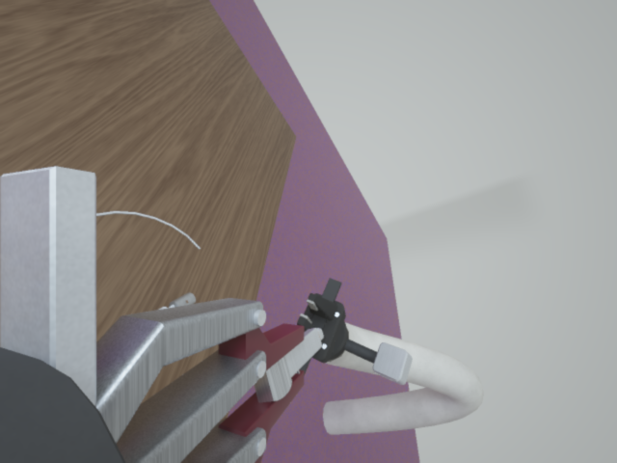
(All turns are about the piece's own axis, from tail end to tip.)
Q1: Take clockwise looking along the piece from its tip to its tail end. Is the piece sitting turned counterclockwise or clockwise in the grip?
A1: Clockwise
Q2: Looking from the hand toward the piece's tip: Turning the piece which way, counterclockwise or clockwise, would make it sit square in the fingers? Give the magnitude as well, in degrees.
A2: 18° clockwise
